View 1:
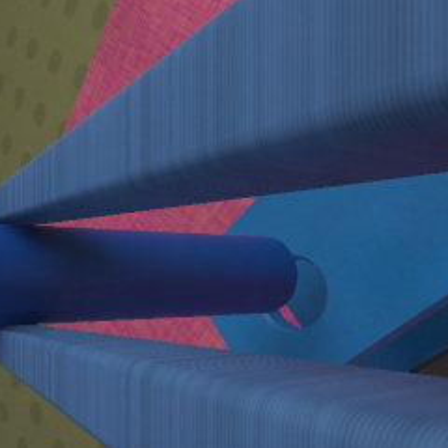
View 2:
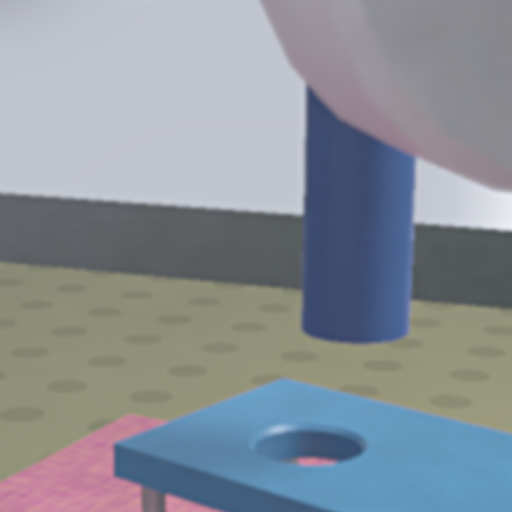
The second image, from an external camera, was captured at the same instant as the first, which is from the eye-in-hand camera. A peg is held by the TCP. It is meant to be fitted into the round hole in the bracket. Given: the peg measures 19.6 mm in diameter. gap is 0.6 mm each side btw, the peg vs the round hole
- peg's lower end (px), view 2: (355, 329)
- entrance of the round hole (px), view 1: (290, 293)
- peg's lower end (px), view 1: (262, 274)
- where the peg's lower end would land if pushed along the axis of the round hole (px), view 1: (323, 274)
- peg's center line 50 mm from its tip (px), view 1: (104, 274)
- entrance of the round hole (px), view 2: (308, 443)
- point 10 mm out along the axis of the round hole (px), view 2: (309, 393)
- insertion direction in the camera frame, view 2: [0.00, 0.96, 0.29]
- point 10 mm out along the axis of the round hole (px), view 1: (267, 294)

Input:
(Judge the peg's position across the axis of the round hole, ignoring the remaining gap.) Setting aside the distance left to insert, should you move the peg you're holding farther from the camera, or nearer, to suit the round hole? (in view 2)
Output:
Farther

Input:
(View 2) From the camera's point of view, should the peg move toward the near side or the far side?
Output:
Toward the far side.

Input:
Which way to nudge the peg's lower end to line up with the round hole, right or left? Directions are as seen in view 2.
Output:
left

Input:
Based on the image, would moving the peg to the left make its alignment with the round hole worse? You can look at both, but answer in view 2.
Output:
No
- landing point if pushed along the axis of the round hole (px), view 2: (351, 459)
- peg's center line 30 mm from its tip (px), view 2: (360, 163)
